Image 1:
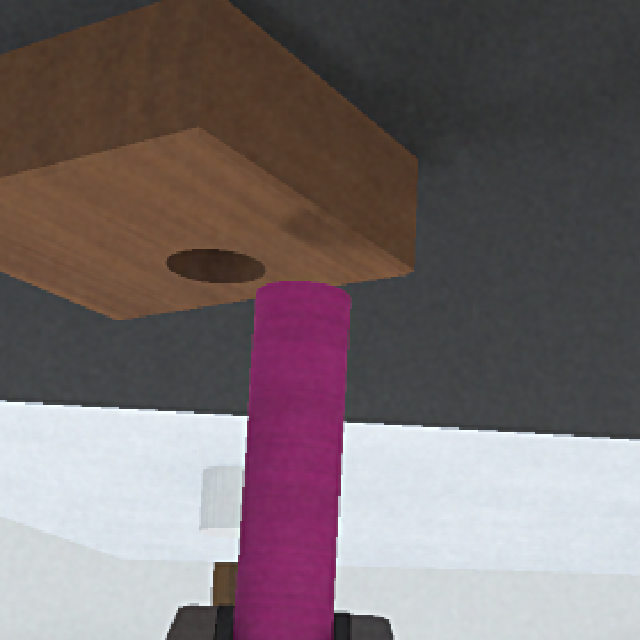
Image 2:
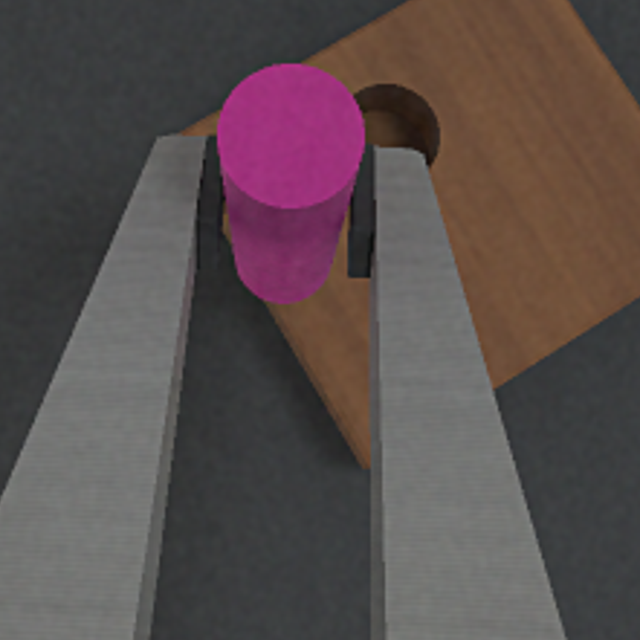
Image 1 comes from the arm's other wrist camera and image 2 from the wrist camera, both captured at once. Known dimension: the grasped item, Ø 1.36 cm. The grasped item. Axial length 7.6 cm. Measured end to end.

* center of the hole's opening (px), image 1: [216, 267]
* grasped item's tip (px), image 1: [303, 296]
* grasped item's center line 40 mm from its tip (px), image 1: [286, 576]
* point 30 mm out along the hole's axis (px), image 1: [203, 451]
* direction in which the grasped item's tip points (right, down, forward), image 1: [0.06, -0.99, 0.15]
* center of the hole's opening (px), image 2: [386, 135]
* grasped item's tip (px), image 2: [283, 254]
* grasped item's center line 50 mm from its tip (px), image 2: [287, 187]
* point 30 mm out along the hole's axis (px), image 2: [401, 86]
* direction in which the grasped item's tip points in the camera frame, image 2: [-0.04, 0.29, 0.96]
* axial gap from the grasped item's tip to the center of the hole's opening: 11 mm
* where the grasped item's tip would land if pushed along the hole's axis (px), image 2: [283, 264]
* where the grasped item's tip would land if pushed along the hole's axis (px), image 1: [307, 225]
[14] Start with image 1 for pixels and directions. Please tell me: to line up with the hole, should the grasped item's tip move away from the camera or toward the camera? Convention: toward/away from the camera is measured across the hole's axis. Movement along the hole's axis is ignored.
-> away
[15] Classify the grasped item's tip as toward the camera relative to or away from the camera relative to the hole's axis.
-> toward
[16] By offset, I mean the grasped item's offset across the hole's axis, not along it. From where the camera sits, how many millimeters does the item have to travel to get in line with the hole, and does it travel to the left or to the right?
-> 13 mm, to the left
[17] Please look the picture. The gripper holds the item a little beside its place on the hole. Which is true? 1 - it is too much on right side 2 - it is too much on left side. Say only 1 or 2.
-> 1
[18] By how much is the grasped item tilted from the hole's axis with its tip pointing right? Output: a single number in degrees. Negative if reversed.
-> 0
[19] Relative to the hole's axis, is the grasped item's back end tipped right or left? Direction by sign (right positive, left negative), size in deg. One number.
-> 0
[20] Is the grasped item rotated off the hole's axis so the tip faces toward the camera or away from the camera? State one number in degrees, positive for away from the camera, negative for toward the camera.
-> 0
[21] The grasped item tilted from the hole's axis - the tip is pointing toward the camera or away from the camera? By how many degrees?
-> 0°
